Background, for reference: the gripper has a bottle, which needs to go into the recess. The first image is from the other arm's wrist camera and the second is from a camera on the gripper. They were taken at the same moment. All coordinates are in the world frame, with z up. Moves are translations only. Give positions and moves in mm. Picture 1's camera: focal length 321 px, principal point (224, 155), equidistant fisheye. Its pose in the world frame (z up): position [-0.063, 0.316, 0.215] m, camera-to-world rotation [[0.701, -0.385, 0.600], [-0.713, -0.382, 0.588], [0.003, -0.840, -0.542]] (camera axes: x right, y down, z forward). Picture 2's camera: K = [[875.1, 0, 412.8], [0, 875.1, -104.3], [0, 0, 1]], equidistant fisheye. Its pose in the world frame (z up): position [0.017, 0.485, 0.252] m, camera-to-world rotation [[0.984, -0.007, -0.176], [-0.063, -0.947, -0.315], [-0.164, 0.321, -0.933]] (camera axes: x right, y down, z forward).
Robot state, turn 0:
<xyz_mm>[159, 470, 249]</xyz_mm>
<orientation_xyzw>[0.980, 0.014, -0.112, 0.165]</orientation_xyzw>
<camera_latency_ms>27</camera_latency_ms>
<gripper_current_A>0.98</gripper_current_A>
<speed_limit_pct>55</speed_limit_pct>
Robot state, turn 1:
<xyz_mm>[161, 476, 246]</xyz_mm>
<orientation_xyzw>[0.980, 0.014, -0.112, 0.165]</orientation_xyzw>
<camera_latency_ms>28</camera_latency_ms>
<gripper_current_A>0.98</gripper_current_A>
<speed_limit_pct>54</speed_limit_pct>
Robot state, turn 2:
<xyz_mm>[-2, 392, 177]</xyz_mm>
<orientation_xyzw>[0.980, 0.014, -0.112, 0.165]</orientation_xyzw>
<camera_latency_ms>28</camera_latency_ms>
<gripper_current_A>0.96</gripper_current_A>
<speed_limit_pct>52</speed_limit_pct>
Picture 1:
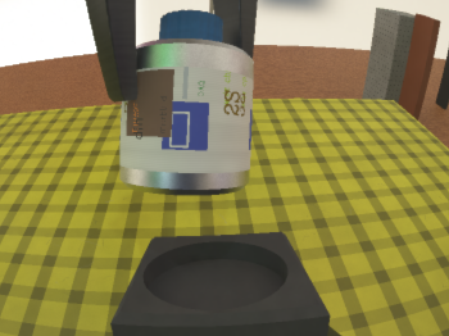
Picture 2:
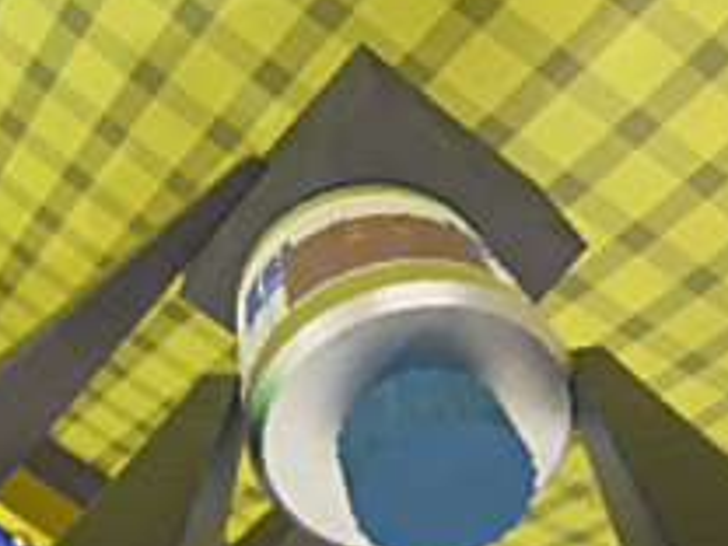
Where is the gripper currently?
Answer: [-2, 392, 177]
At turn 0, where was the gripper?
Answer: [159, 470, 249]
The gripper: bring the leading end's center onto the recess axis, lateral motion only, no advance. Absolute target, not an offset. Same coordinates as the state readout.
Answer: [1, 382, 180]
